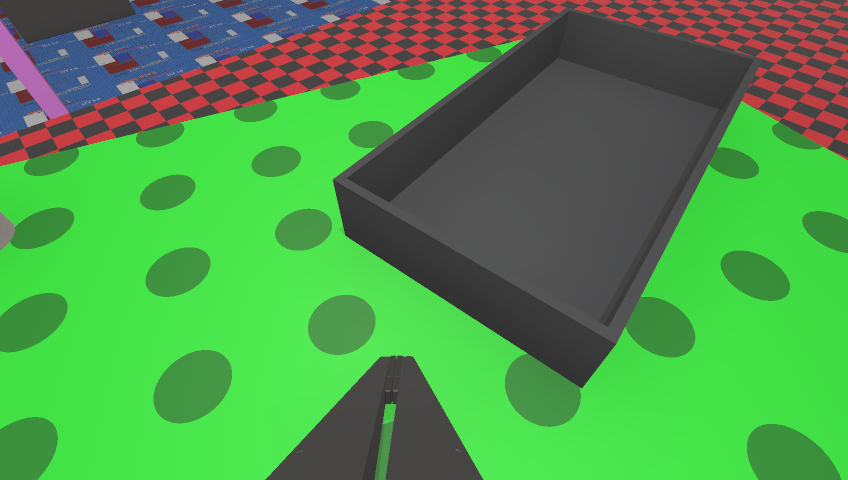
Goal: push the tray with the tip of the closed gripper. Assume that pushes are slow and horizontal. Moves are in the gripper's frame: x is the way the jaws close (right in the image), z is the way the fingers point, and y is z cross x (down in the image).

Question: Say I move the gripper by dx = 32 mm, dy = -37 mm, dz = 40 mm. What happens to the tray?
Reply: It slides along with almost no turn.
